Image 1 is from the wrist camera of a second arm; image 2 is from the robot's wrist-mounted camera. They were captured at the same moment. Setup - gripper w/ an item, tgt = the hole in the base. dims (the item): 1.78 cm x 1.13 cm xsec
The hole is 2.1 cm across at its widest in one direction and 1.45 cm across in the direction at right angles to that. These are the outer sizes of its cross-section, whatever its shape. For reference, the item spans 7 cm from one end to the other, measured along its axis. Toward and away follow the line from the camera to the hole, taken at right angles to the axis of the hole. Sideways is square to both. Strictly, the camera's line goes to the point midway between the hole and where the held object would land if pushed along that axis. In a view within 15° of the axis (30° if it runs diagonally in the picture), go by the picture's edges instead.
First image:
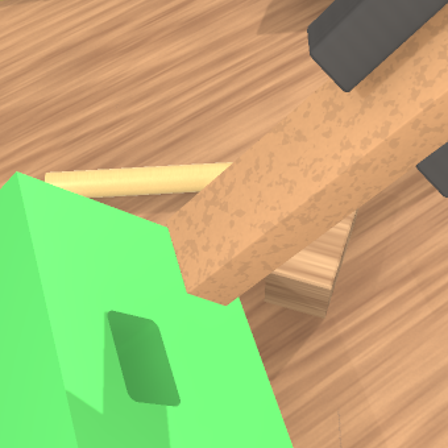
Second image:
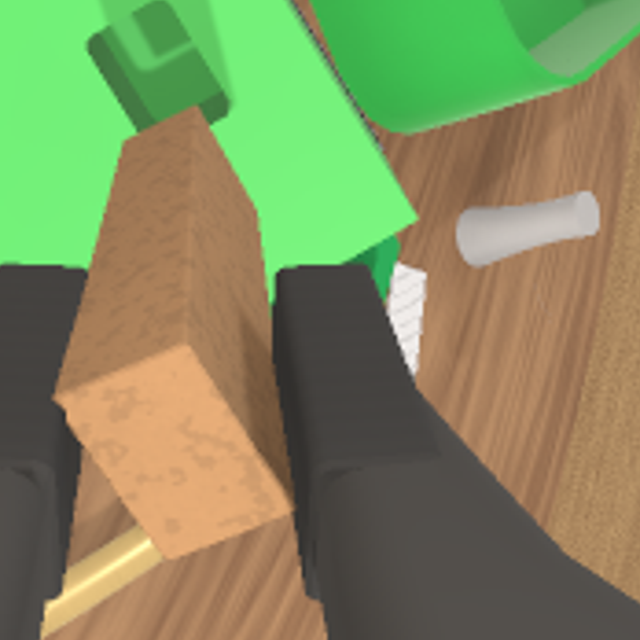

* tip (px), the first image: [195, 263]
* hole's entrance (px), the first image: [144, 358]
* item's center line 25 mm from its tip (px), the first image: [289, 188]
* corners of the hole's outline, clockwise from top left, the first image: [105, 308], [156, 320], [182, 407], [129, 401]
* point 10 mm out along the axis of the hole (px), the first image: [176, 333]
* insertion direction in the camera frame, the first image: [-0.71, 0.51, 0.49]
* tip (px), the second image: [190, 177]
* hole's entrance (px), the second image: [158, 76]
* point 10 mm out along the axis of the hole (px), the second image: [155, 92]
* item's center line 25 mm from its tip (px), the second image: [187, 245]
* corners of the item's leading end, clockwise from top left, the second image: [121, 140], [196, 103], [259, 212], [184, 248]
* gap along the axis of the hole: 19 mm
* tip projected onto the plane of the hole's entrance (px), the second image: [192, 137]
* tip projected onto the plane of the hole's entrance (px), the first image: [133, 313]
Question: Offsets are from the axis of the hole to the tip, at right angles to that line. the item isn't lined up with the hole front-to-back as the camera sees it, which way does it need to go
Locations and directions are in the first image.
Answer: forward, toward the camera
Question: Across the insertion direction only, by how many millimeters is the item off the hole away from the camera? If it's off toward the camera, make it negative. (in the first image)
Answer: +7 mm
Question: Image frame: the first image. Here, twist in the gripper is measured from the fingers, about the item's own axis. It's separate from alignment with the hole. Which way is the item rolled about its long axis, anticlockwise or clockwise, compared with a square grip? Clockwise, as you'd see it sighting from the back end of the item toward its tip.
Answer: anticlockwise
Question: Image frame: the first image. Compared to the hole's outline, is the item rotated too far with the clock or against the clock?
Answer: with
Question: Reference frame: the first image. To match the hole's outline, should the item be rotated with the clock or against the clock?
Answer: against
